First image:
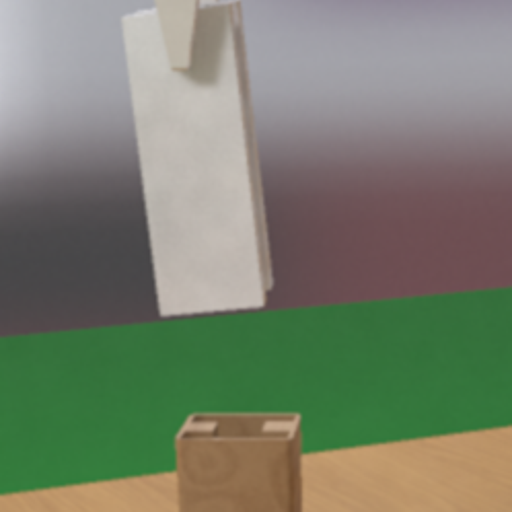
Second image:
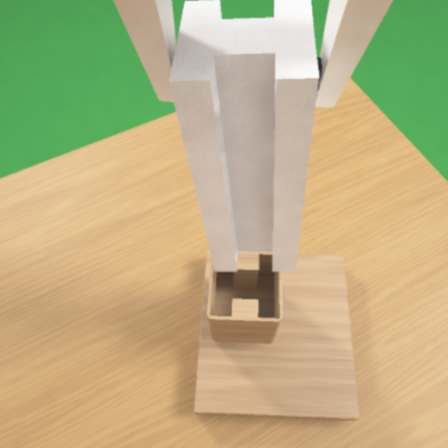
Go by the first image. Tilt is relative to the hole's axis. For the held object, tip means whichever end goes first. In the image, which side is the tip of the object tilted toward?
Right
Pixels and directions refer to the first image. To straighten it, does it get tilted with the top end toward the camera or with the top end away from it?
Top away
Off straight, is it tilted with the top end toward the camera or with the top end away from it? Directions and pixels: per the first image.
Top toward
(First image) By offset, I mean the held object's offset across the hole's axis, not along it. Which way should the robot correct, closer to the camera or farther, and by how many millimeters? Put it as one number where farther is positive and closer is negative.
-4.1 mm
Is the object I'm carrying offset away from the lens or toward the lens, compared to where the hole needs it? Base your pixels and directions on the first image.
It's offset away from the lens.
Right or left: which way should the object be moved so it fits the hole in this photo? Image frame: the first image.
right
